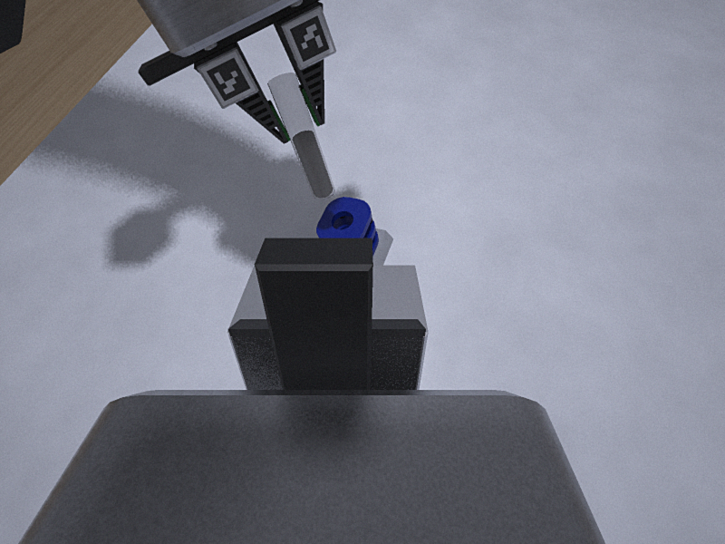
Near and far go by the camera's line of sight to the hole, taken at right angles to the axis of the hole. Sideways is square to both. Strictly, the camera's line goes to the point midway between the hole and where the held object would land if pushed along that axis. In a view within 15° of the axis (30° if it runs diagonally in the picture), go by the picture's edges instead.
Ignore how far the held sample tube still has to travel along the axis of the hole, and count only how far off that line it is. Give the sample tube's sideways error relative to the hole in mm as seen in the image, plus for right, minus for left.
-4 mm
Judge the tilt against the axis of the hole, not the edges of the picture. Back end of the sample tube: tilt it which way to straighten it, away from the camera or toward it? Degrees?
Toward the camera, 13°
